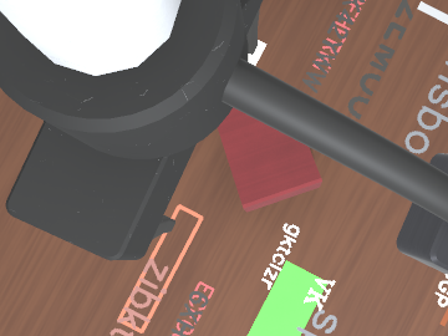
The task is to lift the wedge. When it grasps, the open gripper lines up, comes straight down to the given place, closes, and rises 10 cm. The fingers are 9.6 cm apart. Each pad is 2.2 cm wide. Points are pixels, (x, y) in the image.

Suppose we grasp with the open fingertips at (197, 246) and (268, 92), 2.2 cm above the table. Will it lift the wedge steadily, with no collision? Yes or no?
No
